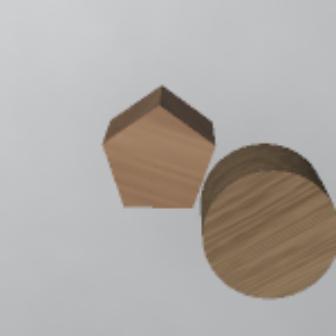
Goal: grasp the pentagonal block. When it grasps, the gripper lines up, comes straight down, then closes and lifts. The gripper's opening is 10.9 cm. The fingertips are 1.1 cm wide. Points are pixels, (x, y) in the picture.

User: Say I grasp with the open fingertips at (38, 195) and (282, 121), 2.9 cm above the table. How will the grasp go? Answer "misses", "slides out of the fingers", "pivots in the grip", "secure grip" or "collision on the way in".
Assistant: secure grip
